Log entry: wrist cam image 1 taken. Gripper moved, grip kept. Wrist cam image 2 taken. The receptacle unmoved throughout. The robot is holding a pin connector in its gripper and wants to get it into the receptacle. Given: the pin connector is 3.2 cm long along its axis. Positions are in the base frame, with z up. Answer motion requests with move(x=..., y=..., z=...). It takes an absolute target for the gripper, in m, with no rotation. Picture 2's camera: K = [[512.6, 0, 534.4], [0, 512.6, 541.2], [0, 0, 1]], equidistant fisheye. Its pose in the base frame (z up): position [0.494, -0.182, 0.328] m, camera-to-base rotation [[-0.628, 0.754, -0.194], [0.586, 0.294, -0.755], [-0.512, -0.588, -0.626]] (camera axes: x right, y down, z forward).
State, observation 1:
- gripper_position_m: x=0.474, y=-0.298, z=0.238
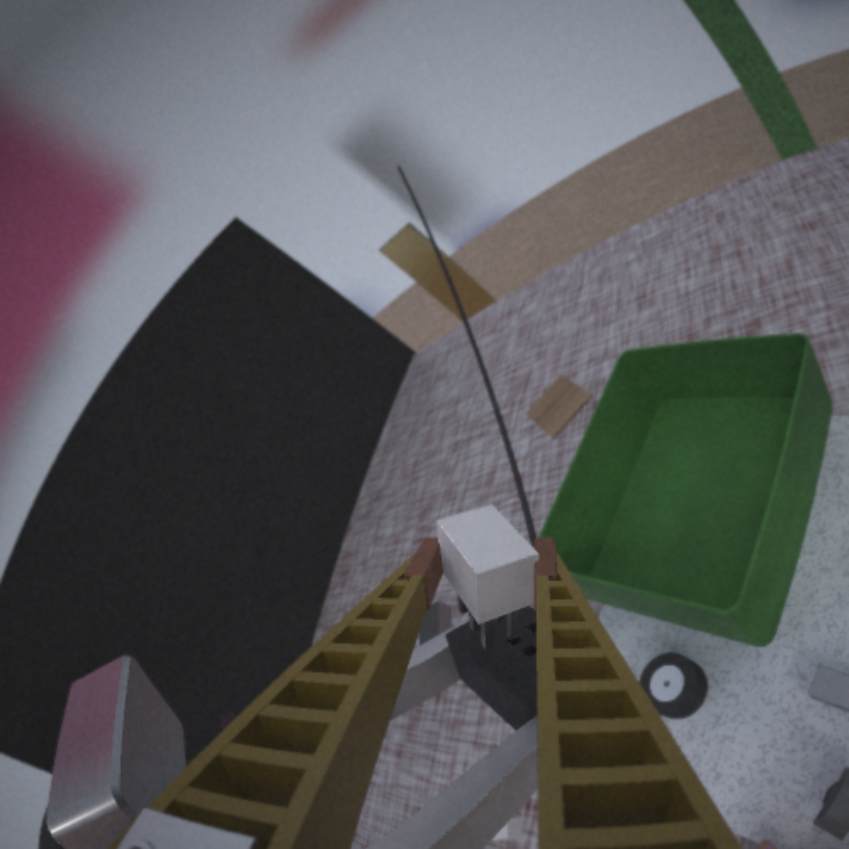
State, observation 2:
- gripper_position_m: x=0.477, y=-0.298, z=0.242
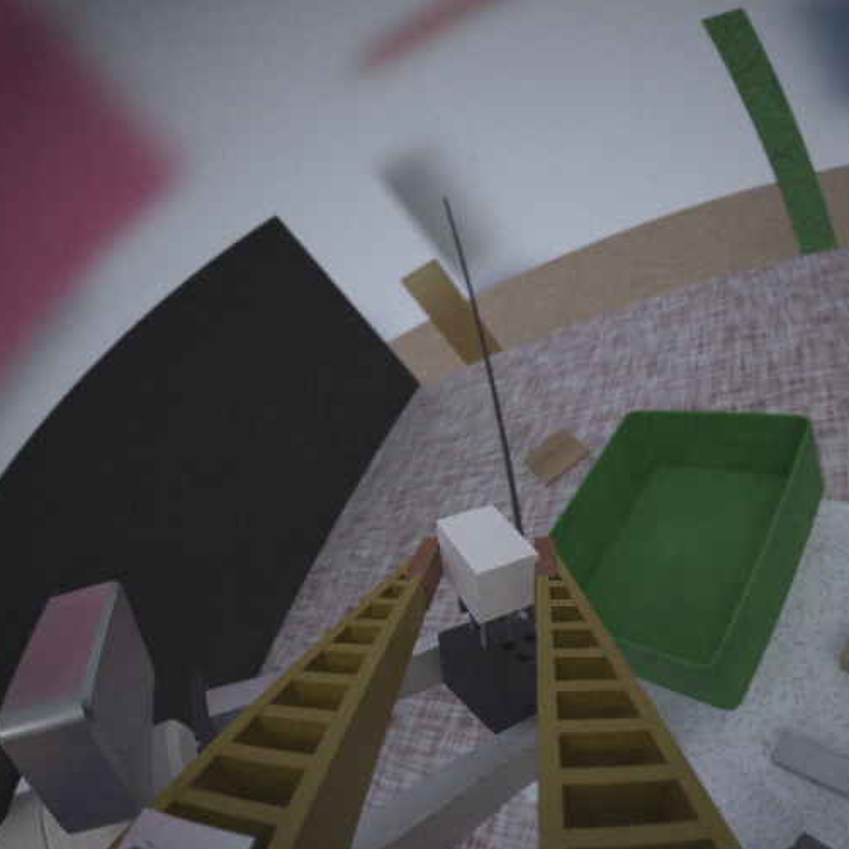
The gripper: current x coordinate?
0.477 m
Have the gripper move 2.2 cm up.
move(x=0.477, y=-0.298, z=0.264)
